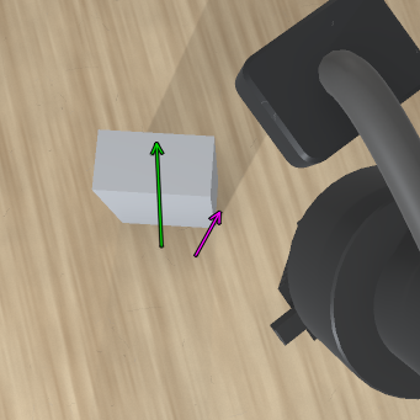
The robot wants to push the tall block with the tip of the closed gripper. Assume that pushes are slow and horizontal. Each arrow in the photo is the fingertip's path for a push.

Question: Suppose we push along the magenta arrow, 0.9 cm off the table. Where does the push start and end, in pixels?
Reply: From [195, 255] to [219, 212]

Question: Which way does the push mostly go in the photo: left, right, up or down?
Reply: up

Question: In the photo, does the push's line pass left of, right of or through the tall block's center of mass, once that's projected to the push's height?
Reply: Right of it

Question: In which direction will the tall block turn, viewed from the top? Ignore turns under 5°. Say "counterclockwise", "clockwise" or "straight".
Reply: counterclockwise
